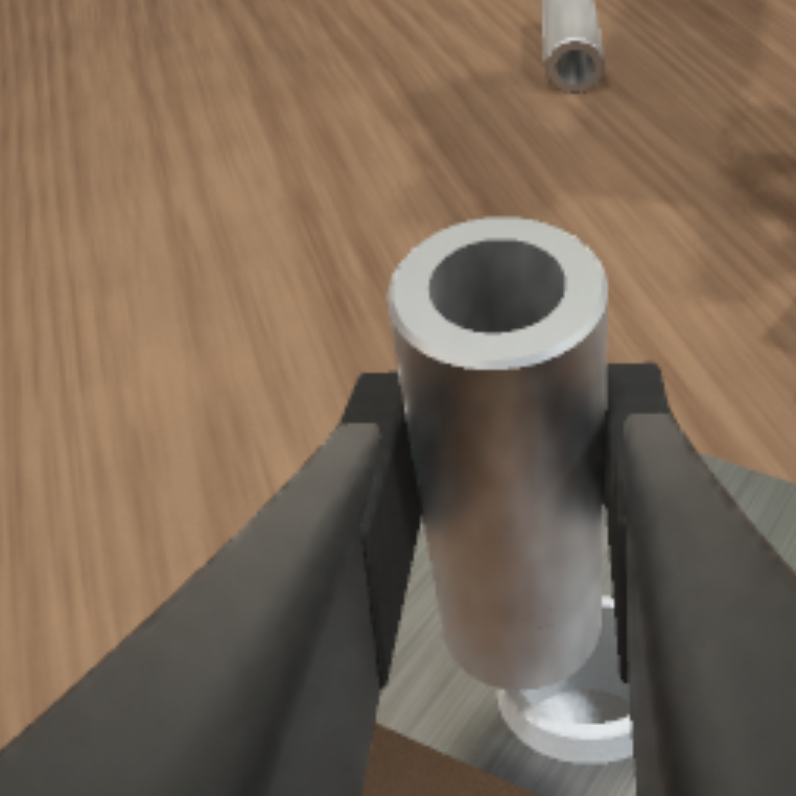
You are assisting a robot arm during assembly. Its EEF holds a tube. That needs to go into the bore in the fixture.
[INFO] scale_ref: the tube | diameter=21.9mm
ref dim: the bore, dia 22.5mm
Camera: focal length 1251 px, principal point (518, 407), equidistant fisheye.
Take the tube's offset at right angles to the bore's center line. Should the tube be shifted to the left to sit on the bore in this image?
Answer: No
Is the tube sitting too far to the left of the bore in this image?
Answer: Yes
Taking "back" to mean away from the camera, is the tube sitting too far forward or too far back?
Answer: too far forward
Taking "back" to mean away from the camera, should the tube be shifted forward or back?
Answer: back
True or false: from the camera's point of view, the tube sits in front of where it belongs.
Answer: True
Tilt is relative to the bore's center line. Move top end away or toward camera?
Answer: away
